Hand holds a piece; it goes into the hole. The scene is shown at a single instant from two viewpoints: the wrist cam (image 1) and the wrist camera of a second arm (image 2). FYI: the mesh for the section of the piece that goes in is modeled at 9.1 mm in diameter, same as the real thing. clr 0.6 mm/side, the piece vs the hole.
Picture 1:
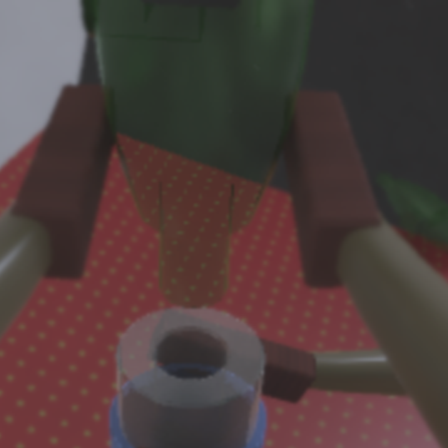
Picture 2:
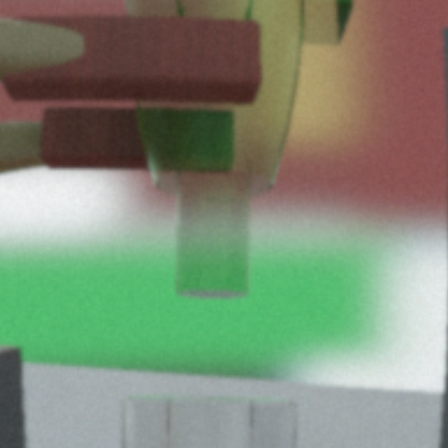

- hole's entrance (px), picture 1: (190,352)
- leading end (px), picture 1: (193,287)
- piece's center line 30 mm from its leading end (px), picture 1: (200,88)
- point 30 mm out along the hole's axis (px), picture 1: (197,180)
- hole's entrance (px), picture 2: (210,398)
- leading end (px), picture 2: (212,294)
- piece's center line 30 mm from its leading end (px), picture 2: (214,67)
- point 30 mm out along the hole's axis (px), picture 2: (214,157)
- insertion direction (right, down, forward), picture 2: [-0.02, 1.00, -0.06]
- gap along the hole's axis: 13 mm
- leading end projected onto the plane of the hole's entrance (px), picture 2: (210,398)
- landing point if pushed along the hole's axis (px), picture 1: (190,352)
